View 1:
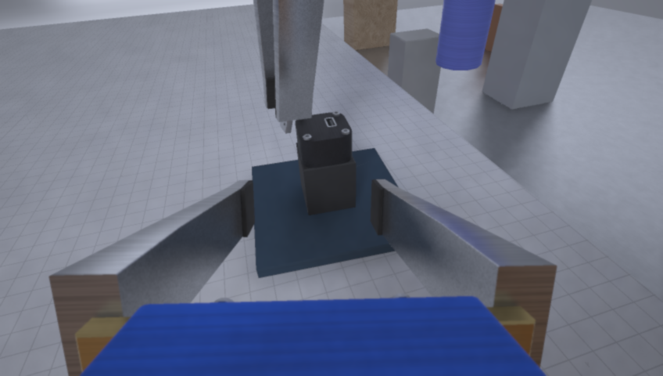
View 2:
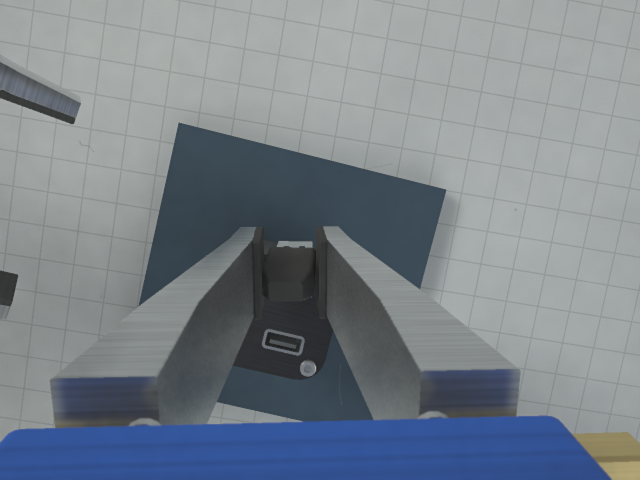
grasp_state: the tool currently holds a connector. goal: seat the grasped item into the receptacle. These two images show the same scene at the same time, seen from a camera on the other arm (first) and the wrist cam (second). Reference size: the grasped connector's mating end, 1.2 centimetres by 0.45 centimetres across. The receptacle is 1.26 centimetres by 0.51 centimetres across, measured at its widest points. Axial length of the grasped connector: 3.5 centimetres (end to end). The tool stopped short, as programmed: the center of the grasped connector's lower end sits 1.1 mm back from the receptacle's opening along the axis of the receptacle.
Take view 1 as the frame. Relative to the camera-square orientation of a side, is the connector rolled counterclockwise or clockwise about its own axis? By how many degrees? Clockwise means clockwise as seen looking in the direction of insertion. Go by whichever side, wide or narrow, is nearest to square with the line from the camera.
Hard to tell from this view: probably between 11° counterclockwise and 40° counterclockwise. I'd look again from closer, or from another side.
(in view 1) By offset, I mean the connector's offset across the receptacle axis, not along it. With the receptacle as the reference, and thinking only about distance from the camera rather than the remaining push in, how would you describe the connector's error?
Closer to the camera than the target
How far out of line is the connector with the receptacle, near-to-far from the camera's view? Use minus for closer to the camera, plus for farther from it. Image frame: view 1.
-7.5 mm
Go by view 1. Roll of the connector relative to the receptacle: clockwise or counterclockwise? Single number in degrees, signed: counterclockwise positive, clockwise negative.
14
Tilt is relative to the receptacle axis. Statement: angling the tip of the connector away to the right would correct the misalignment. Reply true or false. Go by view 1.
true
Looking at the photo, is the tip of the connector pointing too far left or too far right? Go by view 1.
It's pointing too far left.
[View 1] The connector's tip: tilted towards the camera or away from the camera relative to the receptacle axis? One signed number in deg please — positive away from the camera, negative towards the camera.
-1
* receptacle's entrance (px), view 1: (330, 122)
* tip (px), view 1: (285, 129)
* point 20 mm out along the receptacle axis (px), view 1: (329, 96)
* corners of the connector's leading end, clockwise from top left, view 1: (279, 125), (285, 125), (290, 133), (285, 133)
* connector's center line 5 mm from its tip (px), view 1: (286, 123)
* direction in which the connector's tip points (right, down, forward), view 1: [-0.22, 0.80, 0.57]
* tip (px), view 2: (295, 247)
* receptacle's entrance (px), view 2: (283, 342)
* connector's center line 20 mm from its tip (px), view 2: (290, 270)
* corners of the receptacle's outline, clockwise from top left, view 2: (267, 331), (302, 339), (298, 353), (264, 345)
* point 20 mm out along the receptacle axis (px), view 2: (281, 360)
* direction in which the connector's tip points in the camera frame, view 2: [0.04, -0.35, 0.94]
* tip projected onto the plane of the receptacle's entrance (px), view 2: (295, 246)
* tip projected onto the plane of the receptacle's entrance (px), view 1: (285, 130)
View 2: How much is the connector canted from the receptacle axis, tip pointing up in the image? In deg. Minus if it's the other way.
15
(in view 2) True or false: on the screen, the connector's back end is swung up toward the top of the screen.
False
